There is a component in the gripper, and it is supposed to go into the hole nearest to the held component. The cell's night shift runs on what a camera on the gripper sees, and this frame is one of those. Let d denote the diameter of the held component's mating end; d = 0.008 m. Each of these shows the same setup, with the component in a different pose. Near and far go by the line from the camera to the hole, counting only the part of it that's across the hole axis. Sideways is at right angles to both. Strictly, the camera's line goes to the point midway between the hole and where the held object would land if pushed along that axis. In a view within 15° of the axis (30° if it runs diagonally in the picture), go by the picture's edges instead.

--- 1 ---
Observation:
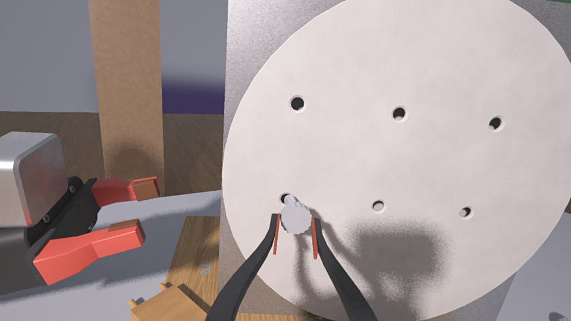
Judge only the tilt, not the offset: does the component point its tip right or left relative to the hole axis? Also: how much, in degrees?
Left, 5°

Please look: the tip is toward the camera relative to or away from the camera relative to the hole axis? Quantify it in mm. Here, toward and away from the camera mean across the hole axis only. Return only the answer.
Toward, 2.4 mm

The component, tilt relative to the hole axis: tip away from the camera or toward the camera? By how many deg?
Toward, 1°
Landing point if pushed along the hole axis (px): (289, 196)

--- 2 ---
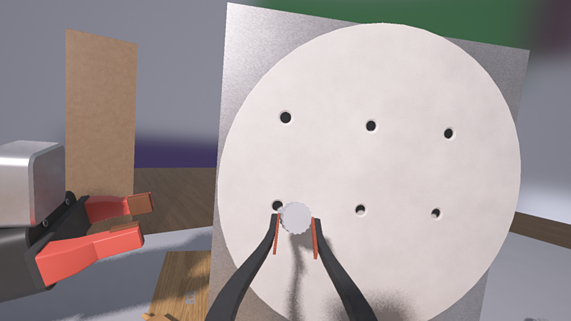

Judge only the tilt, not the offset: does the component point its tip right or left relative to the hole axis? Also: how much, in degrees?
Left, 14°

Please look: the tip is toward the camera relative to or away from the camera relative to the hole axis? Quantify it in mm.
Toward, 1.2 mm

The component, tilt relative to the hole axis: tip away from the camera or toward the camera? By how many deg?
Away, 6°
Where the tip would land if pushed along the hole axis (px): (278, 204)

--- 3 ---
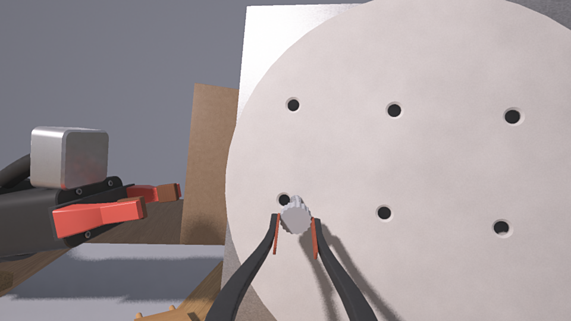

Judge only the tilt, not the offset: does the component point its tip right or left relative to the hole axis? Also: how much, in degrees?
Left, 10°

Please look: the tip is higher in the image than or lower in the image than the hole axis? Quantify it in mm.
Higher, 0.9 mm

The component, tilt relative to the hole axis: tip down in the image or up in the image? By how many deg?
Up, 19°
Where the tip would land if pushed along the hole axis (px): (296, 199)

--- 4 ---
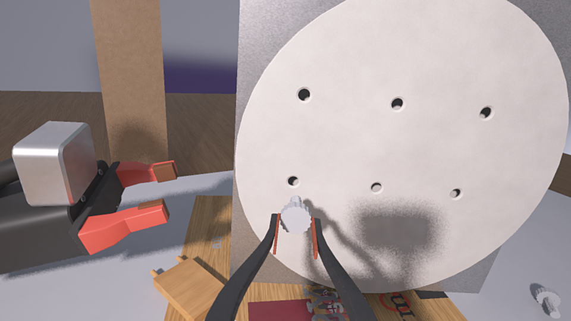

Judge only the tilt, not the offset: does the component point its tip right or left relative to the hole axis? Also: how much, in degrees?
Right, 4°

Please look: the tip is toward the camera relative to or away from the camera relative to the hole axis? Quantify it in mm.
Toward, 0.3 mm

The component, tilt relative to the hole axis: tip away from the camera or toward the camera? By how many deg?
Away, 5°
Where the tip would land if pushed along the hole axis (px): (293, 181)

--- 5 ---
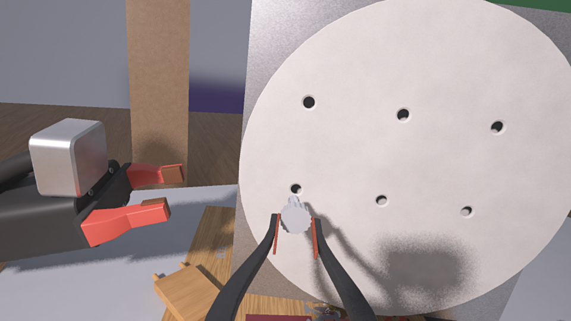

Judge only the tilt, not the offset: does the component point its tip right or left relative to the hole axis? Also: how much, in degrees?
Left, 4°

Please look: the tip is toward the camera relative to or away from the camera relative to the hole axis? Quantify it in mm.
Toward, 3.7 mm

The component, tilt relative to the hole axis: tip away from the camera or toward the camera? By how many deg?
0°
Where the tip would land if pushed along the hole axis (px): (293, 185)

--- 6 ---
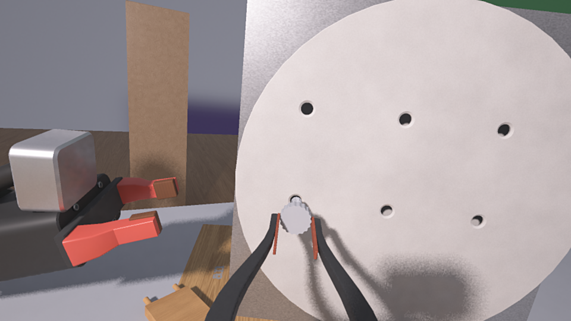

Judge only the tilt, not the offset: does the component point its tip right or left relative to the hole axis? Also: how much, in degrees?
Right, 2°

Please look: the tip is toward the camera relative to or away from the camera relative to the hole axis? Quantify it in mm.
Toward, 4.0 mm

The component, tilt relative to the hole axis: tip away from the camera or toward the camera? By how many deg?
0°
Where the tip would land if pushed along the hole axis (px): (296, 196)

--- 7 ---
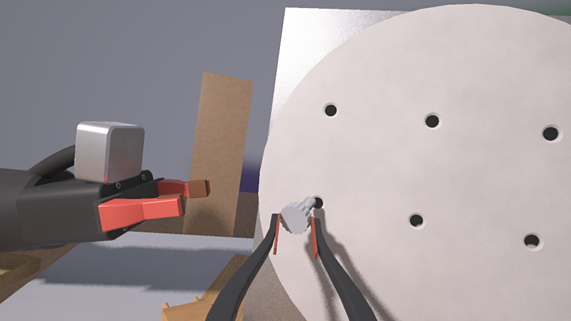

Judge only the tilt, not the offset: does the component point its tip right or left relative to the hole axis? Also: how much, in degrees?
Right, 14°

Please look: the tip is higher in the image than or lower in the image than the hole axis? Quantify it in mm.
Higher, 3.2 mm

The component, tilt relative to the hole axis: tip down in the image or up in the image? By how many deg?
Up, 16°
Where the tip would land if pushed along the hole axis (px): (312, 198)

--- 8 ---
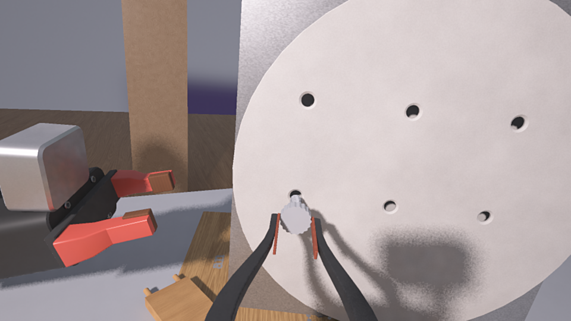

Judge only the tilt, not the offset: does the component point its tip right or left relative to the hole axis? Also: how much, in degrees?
0°

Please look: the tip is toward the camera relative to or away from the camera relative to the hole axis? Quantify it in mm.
0.0 mm

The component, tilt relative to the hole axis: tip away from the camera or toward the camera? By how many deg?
0°
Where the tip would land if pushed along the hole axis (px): (295, 196)
